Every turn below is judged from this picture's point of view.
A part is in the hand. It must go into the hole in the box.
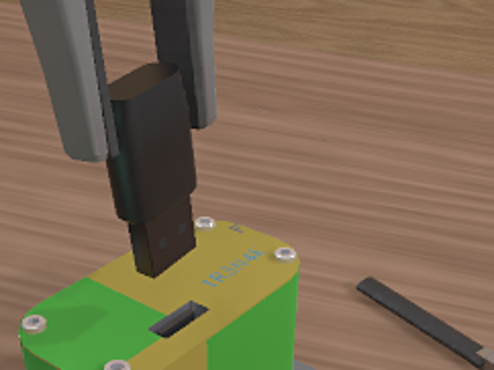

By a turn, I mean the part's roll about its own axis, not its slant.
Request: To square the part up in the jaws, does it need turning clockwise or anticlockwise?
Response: Clockwise

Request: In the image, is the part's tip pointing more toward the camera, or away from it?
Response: Away
